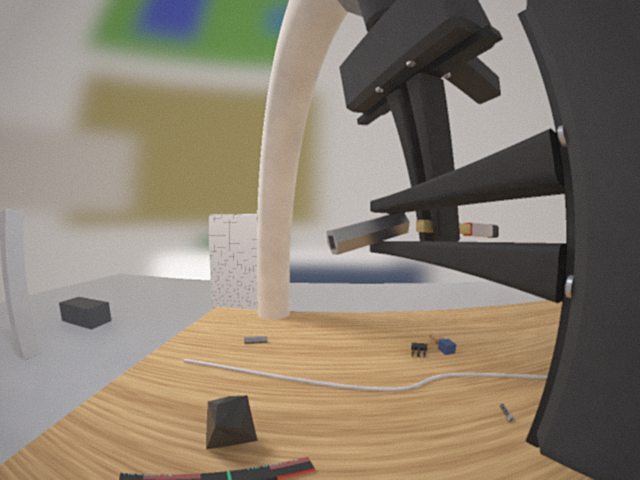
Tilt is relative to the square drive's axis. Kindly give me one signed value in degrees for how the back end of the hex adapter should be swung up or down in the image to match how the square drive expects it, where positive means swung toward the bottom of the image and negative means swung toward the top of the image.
-16°

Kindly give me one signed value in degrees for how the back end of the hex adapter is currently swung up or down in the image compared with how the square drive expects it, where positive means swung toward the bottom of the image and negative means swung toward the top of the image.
+16°

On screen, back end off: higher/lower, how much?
Lower, 16°

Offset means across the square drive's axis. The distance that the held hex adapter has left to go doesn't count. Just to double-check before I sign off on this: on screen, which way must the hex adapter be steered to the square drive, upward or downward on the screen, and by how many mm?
Downward, 1.3 mm

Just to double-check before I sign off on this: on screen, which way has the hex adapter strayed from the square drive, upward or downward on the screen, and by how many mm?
Upward, 1.3 mm

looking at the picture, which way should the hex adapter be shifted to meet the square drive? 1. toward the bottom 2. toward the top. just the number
1
